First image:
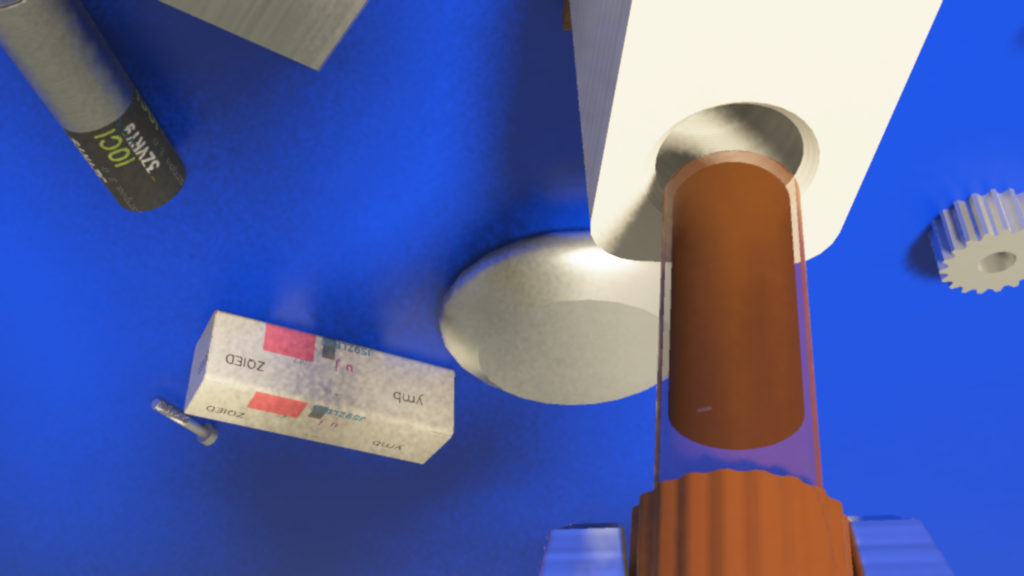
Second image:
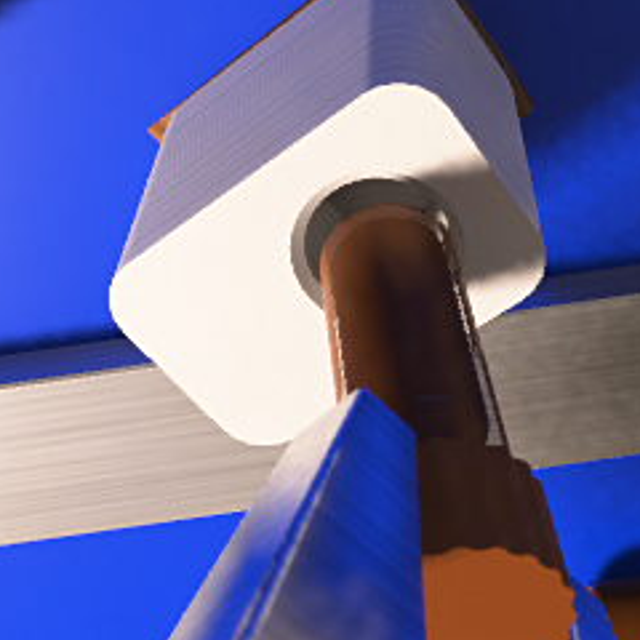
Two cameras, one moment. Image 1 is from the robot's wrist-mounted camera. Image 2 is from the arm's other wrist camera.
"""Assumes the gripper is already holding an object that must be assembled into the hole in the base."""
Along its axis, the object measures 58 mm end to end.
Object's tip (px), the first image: (730, 194)
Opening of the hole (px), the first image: (730, 169)
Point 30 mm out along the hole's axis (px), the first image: (773, 364)
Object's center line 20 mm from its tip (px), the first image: (733, 323)
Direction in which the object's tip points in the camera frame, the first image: [0.11, -0.78, 0.62]
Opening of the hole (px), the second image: (377, 253)
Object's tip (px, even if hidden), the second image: (387, 259)
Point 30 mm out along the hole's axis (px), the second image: (375, 392)
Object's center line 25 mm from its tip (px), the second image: (412, 389)
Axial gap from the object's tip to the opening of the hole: 2.9 mm
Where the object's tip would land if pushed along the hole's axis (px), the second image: (387, 248)
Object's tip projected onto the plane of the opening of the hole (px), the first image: (727, 177)
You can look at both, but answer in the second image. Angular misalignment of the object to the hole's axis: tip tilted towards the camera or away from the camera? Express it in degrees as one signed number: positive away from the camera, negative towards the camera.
-4
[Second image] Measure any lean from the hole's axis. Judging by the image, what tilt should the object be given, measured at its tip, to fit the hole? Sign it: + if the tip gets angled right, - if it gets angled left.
6°
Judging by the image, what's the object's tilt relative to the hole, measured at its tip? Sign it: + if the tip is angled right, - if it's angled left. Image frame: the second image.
-6°
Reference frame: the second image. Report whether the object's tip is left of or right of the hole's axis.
Right
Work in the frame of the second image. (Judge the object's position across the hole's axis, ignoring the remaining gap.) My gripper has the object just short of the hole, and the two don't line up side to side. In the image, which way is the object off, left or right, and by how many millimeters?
Right, 1.2 mm
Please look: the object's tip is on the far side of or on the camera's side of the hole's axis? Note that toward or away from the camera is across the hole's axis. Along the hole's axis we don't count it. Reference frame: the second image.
Camera's side
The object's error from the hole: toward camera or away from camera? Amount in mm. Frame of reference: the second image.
Toward camera, 0.7 mm.
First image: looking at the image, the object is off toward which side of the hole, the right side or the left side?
the left side
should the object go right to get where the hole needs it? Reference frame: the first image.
yes
